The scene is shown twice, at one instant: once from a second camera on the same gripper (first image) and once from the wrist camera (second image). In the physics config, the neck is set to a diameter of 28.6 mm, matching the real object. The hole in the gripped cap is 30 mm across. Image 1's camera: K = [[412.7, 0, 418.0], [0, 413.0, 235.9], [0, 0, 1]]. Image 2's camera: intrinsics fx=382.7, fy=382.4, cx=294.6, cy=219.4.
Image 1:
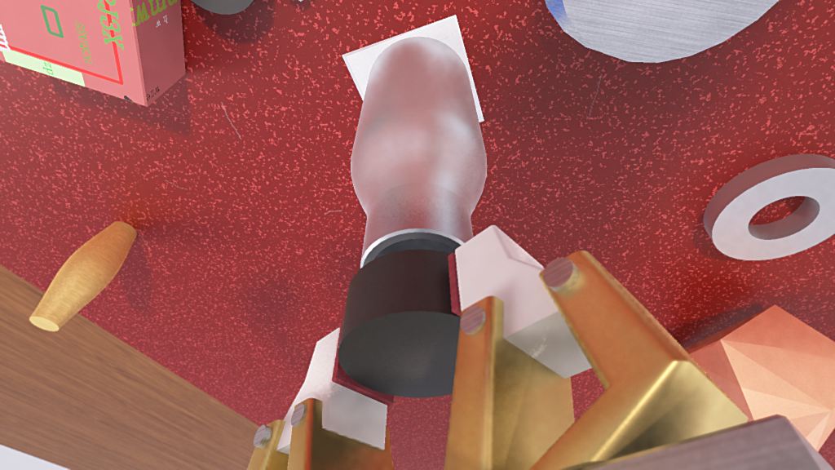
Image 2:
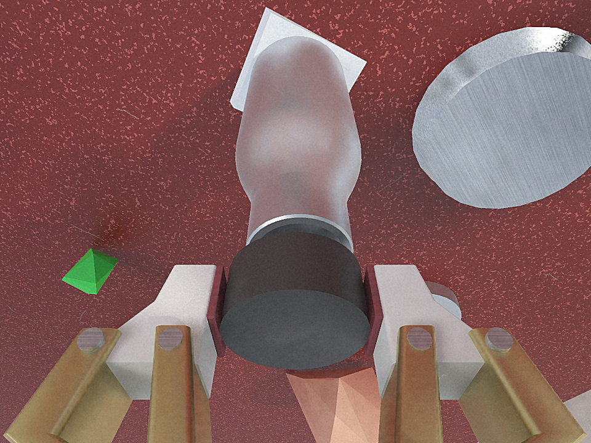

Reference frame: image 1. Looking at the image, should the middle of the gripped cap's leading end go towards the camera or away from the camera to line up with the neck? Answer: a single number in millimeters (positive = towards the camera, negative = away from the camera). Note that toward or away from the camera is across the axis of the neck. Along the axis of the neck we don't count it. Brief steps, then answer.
Image 1: leading end at (418, 298), neck at (418, 273)
Image 2: leading end at (295, 277), neck at (299, 255)
Let g be the gap along the axis, d the offset away from image 1's camera, and s the offset to the right in image 1
s ≈ 0.0 mm
In image 1 it looks 5.9 mm out along the axis: 0.74 g + 0.67 d = 5.9
In image 2 it looks -1.2 mm across the axis (right is positive): -0.72 d + 0.7 s = -1.2
Solving: g = 6.5 mm, d = 1.7 mm
Answer: 1.7
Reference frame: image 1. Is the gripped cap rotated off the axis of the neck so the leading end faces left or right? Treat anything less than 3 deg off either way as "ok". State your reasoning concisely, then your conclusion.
Leading end at (418, 298)
10 mm back along its center line: (419, 335)
If it were straight, that would be at (419, 335)
The difference has a component of 0.0 px left
At about 4.59 px/mm, that's 0.0 / 4.59 = 0.0 mm
Its tail end leans asin(0.0 / 10) = 0° that way
Answer: ok
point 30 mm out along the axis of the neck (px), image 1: (419, 391)
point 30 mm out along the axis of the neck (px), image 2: (300, 364)
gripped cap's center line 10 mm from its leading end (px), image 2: (295, 311)
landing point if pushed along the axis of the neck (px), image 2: (295, 258)
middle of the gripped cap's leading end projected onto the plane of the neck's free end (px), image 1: (418, 278)
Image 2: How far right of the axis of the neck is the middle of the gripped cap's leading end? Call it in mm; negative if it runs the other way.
-1.2
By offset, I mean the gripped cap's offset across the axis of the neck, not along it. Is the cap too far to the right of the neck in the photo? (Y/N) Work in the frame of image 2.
N
